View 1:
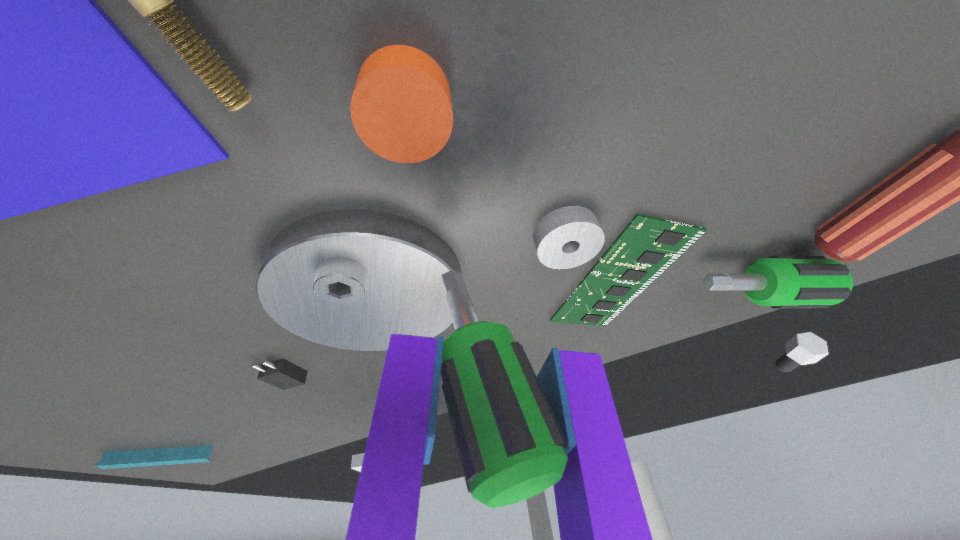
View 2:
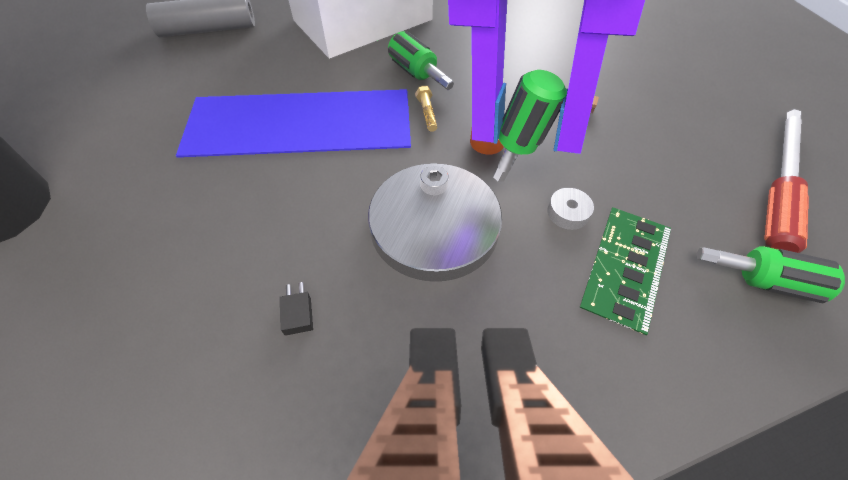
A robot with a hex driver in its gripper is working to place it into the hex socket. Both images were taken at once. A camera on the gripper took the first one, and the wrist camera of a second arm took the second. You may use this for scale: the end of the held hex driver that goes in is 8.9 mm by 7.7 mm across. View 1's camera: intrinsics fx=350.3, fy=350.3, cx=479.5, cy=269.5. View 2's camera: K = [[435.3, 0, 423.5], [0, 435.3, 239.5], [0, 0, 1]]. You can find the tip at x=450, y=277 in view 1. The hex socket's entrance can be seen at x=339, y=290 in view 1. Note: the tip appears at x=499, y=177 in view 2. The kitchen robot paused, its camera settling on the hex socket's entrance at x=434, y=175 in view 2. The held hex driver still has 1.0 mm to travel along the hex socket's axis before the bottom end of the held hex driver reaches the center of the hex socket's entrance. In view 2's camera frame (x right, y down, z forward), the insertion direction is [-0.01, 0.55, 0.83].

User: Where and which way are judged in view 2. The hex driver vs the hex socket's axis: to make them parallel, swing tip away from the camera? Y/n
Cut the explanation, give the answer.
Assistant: yes
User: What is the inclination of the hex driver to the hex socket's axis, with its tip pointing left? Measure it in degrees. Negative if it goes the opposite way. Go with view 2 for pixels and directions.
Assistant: 11
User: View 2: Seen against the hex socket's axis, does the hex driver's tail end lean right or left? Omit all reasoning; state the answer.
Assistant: right
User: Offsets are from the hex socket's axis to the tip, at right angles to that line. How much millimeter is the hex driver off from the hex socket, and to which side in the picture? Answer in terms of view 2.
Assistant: 44 mm to the right
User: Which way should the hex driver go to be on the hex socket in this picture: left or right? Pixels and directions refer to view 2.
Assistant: left
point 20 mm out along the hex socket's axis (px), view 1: x=331, y=335
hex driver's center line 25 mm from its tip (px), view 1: x=467, y=326
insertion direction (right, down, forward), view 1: [-0.11, -0.76, 0.64]
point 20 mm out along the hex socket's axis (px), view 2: x=435, y=154
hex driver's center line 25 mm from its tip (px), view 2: x=512, y=150
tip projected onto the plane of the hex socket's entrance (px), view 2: x=498, y=178
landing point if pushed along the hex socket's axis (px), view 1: x=450, y=275
